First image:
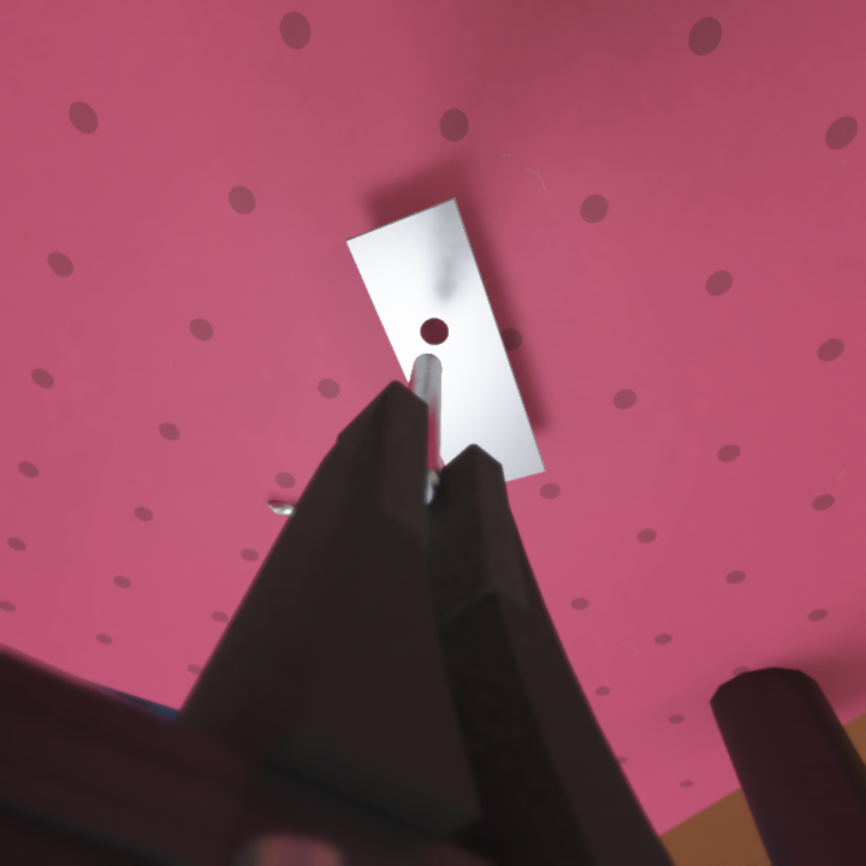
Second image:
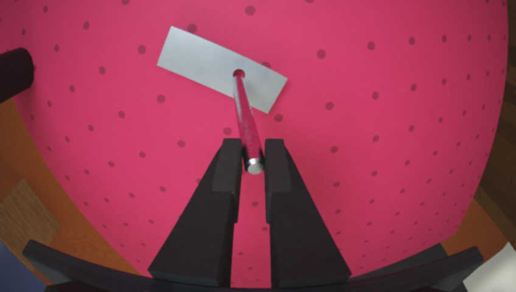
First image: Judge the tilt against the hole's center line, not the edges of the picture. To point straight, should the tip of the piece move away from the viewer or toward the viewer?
toward
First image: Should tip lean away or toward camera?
toward
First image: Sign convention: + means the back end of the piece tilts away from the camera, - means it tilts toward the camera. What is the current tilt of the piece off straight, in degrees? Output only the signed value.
-12
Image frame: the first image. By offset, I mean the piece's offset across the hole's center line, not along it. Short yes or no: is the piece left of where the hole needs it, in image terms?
Yes
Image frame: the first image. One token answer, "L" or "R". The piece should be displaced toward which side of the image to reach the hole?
R
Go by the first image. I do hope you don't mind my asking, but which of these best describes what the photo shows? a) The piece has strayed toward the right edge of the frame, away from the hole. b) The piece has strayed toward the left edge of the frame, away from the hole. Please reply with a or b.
b
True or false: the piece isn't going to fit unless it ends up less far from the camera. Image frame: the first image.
True
